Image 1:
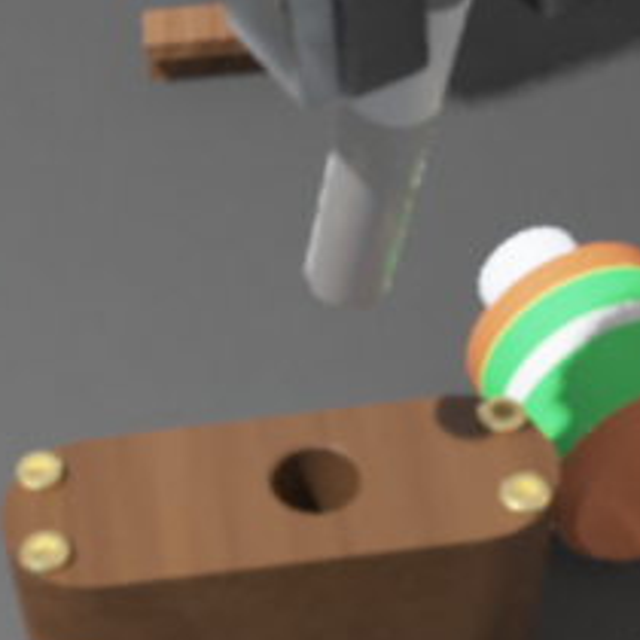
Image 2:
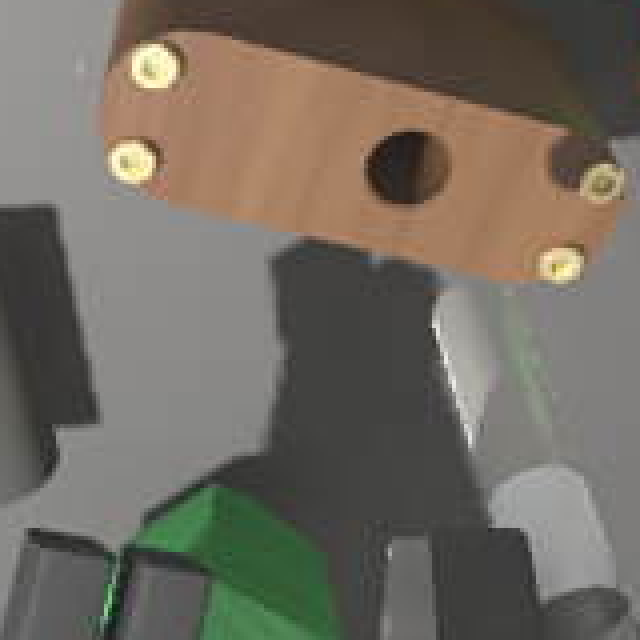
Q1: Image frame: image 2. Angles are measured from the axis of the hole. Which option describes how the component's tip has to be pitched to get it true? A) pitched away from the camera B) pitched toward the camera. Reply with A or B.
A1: A

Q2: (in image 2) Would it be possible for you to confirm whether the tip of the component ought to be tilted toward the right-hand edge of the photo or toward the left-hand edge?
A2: It ought to be tilted toward the right-hand edge.

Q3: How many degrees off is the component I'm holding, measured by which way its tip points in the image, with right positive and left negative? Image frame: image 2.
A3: -4.1°

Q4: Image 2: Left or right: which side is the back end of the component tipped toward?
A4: Right

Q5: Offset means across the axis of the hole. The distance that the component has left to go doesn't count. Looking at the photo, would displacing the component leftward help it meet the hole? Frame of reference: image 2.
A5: Yes

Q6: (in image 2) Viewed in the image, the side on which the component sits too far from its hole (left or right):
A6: Right

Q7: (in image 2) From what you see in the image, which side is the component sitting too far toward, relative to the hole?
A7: The right
